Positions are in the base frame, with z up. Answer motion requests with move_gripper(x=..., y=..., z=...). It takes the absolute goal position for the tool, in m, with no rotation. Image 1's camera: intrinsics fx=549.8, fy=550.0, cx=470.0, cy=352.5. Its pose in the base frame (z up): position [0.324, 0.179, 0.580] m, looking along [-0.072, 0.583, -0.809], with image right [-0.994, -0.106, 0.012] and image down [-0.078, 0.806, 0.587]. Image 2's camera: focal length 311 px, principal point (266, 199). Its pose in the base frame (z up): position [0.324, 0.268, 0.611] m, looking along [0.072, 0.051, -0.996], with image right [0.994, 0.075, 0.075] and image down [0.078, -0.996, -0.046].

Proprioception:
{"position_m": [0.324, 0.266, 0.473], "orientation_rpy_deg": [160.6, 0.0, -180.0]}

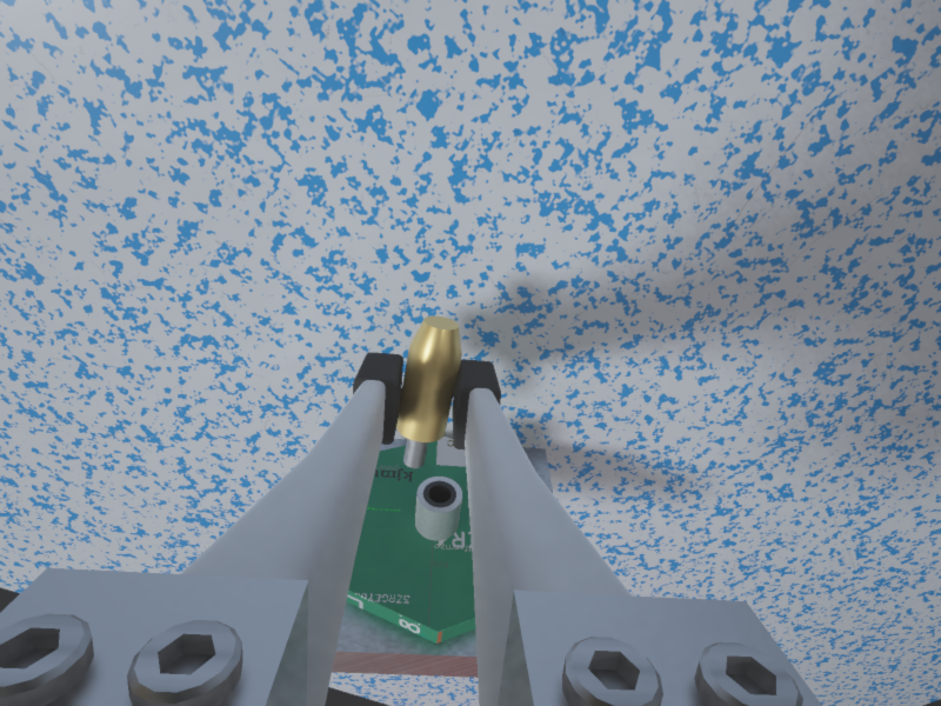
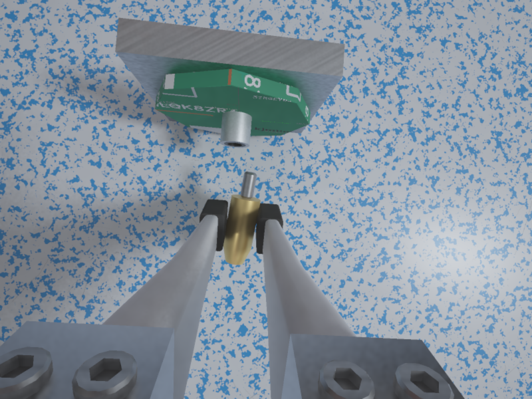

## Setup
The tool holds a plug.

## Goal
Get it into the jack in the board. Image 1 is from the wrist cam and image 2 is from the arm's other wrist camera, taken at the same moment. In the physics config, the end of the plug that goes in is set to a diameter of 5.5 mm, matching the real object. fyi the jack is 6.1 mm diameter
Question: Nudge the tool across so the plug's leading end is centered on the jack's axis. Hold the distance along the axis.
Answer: move_gripper(x=0.316, y=0.266, z=0.473)
